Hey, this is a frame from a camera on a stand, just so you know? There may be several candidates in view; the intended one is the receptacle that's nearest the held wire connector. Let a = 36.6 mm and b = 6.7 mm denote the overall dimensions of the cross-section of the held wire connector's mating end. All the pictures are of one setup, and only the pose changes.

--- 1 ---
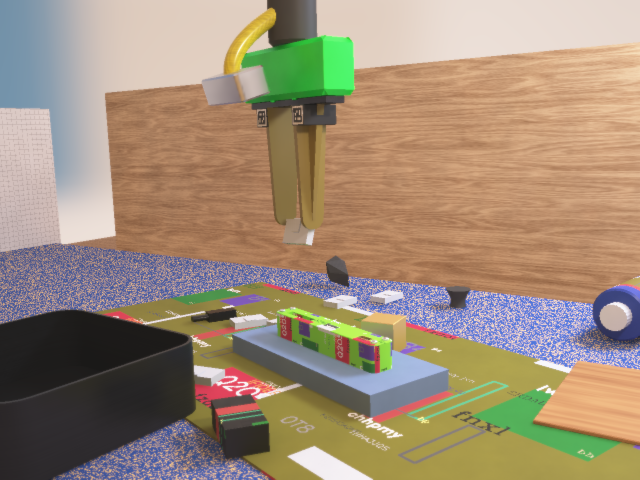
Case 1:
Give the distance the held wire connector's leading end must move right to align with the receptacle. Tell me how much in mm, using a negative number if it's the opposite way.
1.9
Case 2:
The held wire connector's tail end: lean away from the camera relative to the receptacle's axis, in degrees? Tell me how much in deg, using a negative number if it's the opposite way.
15
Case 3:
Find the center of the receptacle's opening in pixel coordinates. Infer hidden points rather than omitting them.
(301, 316)

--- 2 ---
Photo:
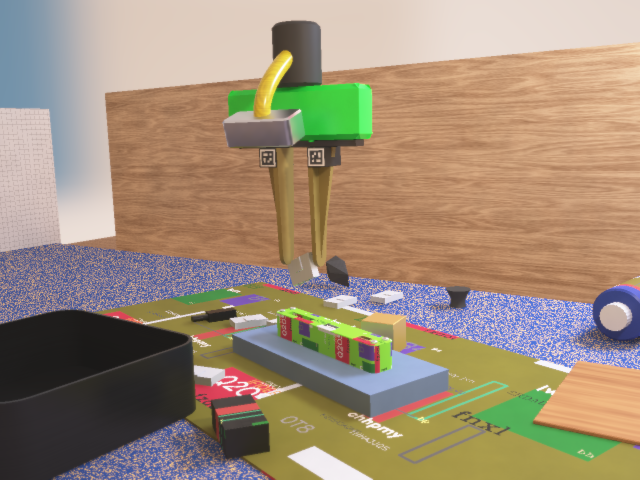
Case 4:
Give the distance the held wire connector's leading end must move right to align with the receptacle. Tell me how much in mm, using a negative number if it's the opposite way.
-5.5
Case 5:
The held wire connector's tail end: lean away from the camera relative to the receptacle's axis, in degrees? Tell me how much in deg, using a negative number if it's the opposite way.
18
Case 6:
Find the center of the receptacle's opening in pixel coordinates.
(301, 316)

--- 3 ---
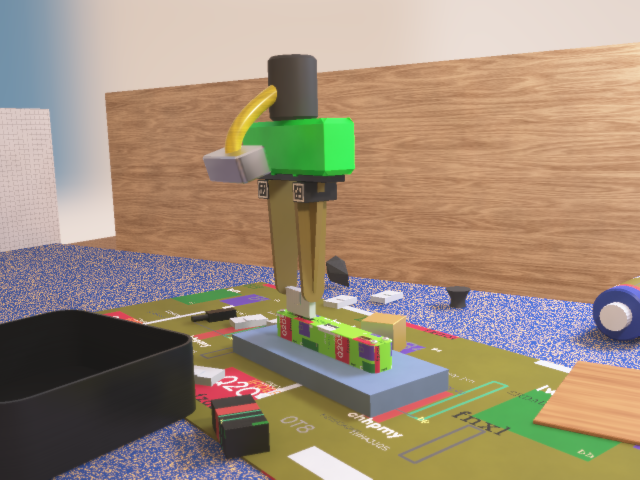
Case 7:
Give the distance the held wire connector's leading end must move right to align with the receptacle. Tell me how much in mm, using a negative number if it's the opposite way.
0.0
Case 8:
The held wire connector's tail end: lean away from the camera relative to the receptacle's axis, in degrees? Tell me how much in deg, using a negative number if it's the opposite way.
0
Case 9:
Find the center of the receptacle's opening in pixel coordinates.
(301, 316)

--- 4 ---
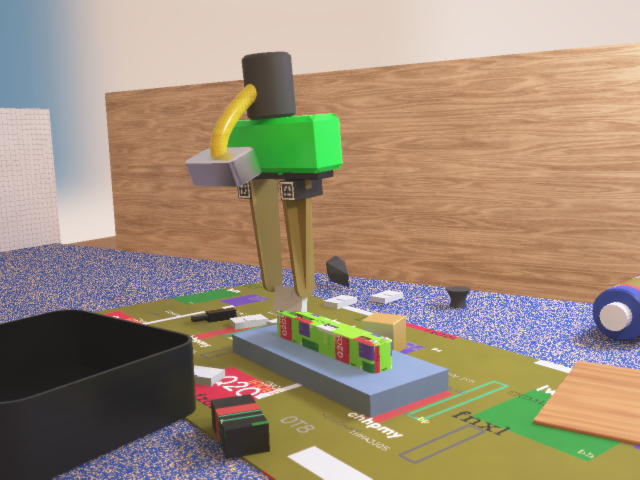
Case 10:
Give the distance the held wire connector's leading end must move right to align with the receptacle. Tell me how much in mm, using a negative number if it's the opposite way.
10.2
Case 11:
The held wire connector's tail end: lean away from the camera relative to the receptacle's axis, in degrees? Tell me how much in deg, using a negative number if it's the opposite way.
13
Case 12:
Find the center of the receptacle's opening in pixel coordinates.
(301, 316)

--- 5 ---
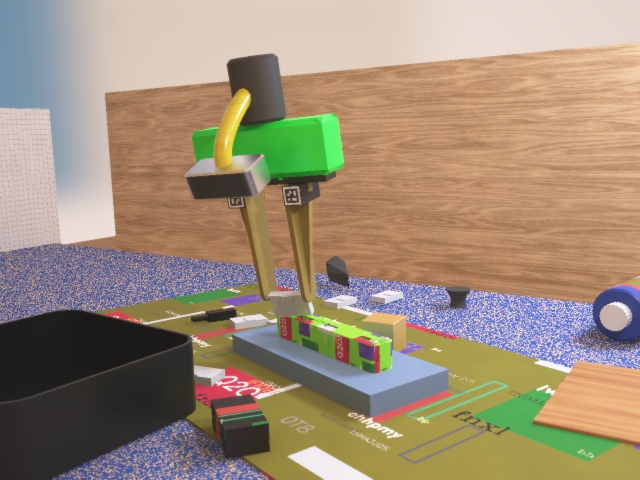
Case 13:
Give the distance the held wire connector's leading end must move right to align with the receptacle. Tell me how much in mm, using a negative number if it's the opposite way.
5.7
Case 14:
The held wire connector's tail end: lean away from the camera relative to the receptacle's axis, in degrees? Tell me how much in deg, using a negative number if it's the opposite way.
-19
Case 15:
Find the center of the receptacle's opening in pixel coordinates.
(301, 316)

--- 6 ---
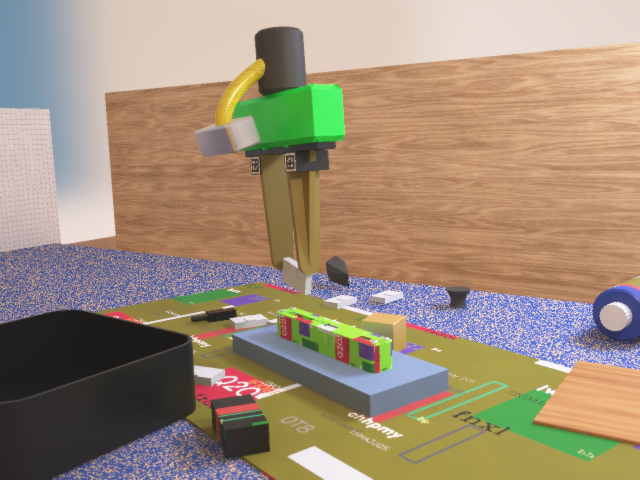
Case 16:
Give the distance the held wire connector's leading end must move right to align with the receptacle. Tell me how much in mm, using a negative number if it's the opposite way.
3.6
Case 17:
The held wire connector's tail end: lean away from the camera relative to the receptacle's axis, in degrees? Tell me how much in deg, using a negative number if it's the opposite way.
-11
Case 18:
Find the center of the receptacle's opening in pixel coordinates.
(301, 316)

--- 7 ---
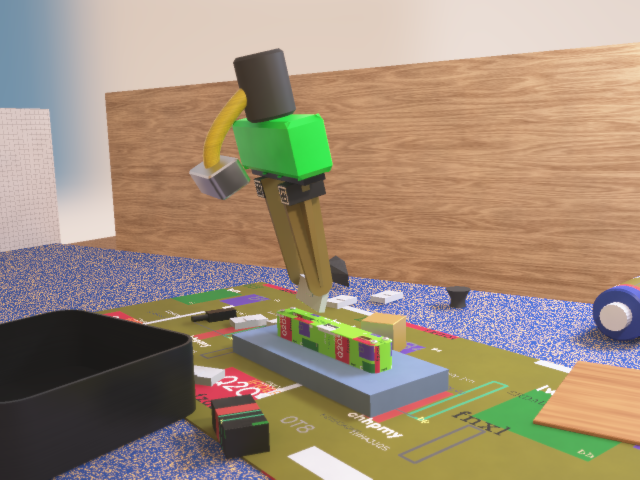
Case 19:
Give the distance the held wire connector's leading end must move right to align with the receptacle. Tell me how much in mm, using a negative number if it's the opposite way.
-8.4
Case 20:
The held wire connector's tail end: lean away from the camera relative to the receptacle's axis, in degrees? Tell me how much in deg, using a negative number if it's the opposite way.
-5
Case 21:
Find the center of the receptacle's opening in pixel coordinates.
(301, 316)
